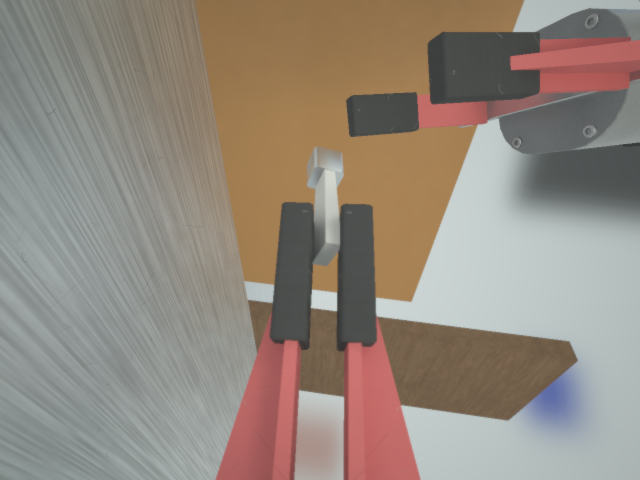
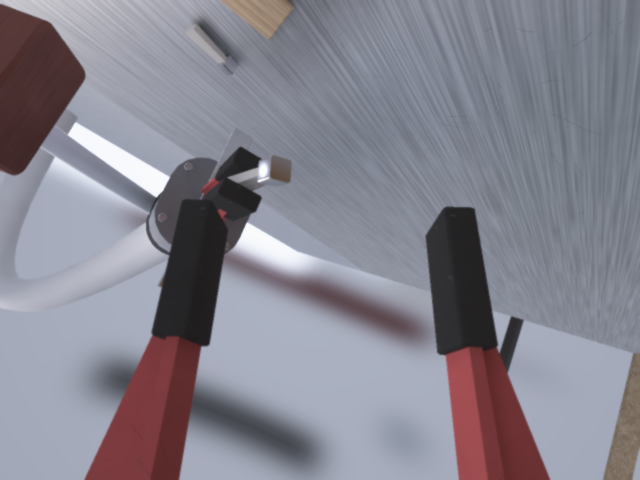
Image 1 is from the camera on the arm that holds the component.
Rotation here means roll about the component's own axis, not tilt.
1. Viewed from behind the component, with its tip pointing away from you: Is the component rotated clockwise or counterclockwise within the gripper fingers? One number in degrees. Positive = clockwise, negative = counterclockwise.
19
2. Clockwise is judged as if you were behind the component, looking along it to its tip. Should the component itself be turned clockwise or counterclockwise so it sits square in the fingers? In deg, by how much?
19° counterclockwise
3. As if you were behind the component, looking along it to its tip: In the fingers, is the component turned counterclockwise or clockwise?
Clockwise
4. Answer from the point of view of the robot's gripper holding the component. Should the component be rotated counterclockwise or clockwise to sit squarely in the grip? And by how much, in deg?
19° counterclockwise
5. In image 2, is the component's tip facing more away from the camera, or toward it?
Toward
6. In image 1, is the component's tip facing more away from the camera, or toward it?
Away
